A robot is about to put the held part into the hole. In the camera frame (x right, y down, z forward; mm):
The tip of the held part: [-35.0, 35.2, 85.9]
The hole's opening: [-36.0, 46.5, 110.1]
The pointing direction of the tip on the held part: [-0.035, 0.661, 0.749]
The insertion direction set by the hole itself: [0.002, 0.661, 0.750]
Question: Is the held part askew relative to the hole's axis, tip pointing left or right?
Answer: left
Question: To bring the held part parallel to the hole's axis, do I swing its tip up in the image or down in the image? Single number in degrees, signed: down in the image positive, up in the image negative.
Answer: 0
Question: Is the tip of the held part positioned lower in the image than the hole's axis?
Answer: yes
